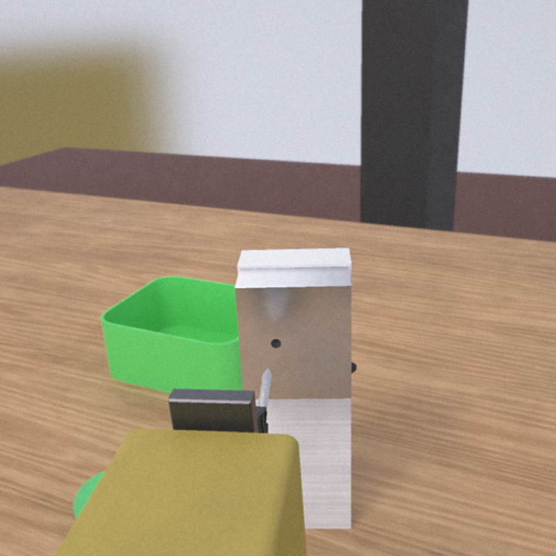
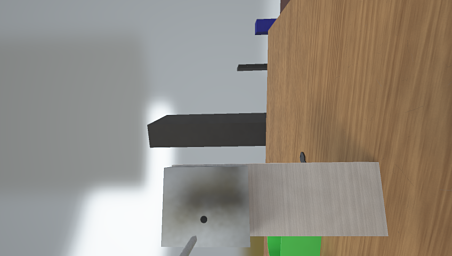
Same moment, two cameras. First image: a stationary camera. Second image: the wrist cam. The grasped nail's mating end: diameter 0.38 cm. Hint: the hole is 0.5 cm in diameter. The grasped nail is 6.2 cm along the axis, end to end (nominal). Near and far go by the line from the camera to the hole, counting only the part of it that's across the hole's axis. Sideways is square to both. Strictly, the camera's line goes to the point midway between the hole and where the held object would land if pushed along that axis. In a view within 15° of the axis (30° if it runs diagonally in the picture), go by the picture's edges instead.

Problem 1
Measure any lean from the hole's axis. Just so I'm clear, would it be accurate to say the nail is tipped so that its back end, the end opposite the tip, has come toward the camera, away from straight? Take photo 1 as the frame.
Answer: Yes
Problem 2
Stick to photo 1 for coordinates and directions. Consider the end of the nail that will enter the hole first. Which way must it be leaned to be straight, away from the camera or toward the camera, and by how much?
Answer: Toward the camera, 2°
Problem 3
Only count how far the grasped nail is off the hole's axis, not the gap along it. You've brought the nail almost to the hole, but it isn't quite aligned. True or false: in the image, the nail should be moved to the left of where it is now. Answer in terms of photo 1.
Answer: False
